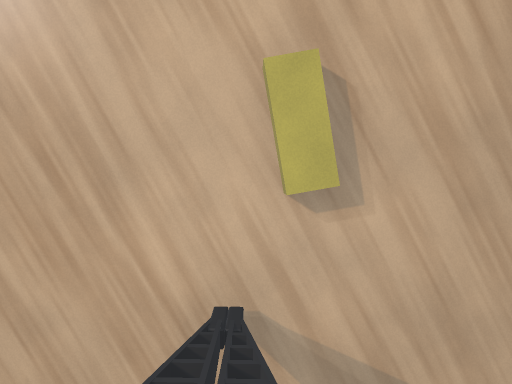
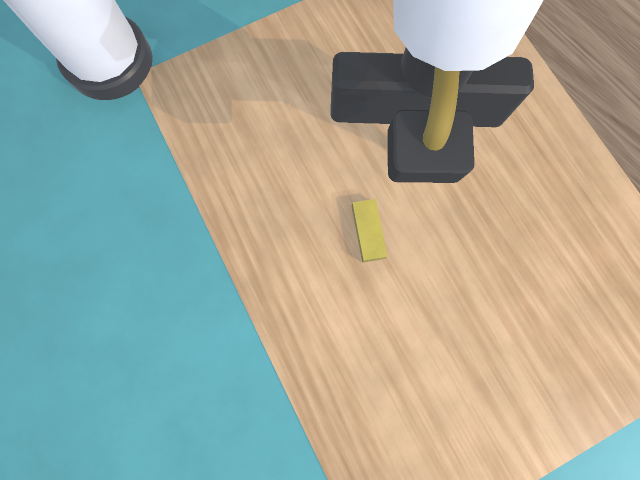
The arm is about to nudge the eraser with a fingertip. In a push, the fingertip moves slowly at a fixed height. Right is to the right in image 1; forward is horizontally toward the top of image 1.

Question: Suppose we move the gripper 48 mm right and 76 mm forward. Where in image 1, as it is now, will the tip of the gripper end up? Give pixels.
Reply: (338, 143)

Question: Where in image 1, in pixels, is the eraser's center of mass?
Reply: (300, 125)

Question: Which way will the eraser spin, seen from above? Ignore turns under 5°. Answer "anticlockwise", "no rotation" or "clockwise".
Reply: anticlockwise
